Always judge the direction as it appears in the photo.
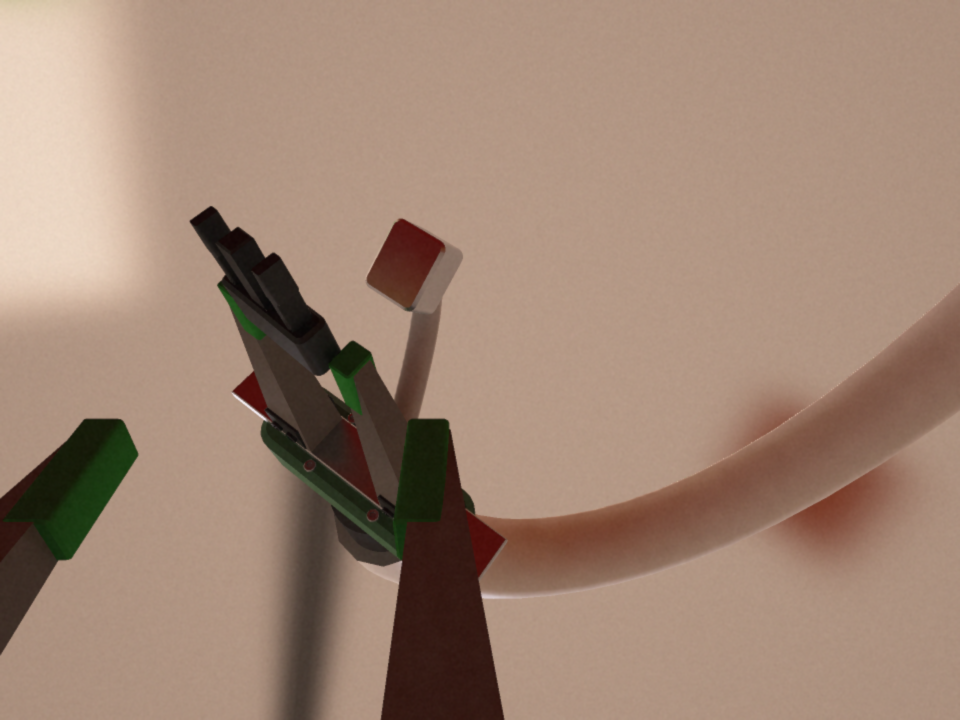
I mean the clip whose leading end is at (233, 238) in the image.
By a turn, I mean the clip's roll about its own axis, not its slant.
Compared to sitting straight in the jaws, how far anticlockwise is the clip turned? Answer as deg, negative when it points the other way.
-5
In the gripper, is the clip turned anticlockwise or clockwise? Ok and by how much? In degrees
Clockwise, 5°
